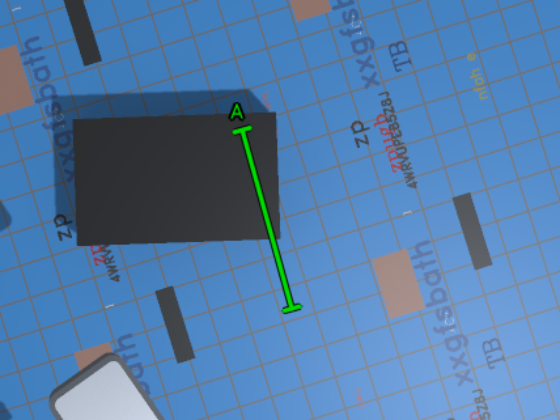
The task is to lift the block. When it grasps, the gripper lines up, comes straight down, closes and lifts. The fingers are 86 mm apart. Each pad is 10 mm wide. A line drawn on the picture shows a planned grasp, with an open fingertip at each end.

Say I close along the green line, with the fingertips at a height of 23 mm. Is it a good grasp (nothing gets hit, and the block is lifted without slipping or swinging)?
No
